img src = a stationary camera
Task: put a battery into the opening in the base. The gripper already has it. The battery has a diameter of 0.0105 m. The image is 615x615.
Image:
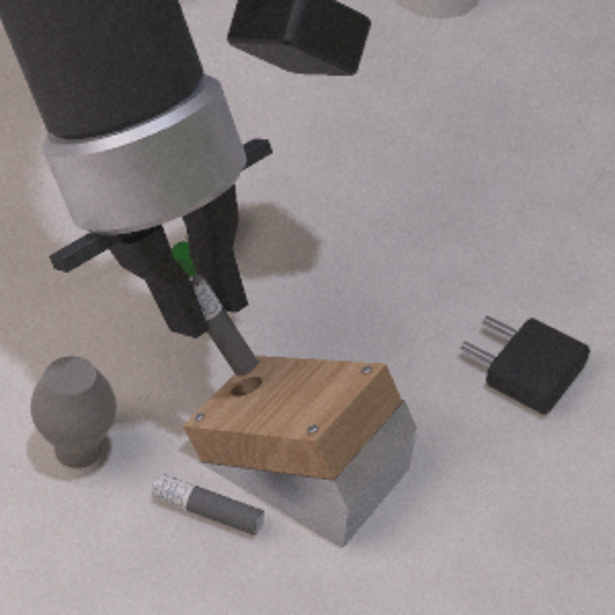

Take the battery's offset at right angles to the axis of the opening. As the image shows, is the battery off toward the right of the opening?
Yes
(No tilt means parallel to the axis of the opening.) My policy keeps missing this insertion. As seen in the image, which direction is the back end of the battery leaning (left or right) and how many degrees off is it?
Left, 6 degrees
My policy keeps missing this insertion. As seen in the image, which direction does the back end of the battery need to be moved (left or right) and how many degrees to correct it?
Right, 6 degrees
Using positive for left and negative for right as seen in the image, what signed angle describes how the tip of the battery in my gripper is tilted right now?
-6°
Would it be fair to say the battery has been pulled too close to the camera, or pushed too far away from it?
pulled
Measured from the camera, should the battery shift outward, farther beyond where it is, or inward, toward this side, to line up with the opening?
Outward
